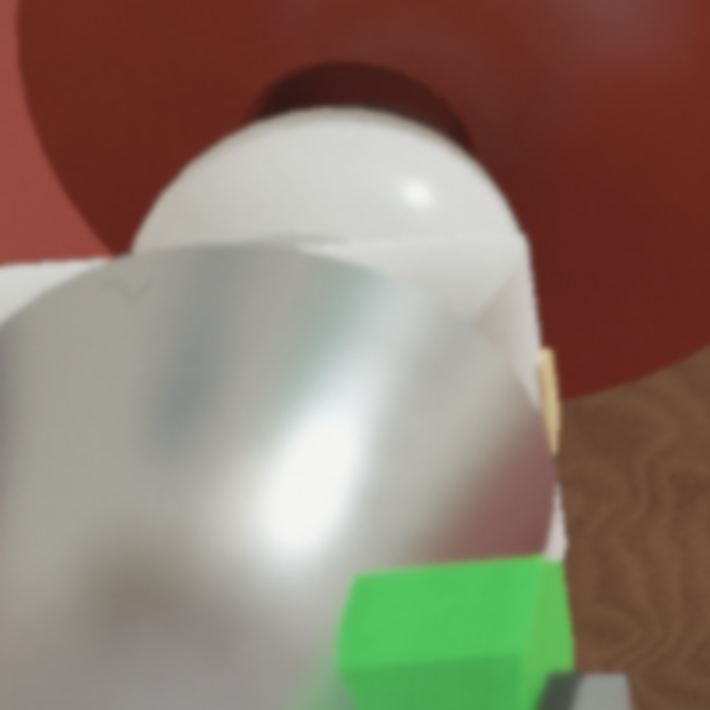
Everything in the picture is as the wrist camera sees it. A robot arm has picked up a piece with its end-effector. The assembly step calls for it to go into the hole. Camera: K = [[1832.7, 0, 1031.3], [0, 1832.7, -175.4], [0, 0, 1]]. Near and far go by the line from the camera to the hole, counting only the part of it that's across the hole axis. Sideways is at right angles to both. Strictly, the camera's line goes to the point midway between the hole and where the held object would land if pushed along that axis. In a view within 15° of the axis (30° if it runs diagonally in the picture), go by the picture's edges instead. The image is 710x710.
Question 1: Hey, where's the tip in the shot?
[376, 178]
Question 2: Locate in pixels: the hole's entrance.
[357, 158]
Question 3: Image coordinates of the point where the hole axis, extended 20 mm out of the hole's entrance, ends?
[268, 351]
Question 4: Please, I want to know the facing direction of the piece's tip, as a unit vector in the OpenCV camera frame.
[-0.11, -0.38, 0.92]
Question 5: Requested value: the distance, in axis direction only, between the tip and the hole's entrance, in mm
2.7
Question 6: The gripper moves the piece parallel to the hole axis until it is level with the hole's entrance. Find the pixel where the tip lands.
[386, 155]
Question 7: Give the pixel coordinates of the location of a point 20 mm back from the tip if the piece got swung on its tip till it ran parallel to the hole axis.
[289, 379]
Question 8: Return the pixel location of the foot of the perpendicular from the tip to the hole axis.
[347, 181]
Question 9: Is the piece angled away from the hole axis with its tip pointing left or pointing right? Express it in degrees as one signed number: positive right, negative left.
-1
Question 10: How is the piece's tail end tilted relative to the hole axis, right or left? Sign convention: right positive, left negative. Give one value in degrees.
1
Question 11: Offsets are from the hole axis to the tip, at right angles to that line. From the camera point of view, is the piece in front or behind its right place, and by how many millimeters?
In front, 1.1 mm
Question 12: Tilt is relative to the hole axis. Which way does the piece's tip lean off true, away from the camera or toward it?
Away
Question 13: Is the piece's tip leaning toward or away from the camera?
It's leaning away from the camera.
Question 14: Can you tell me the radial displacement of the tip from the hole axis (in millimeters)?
2.1
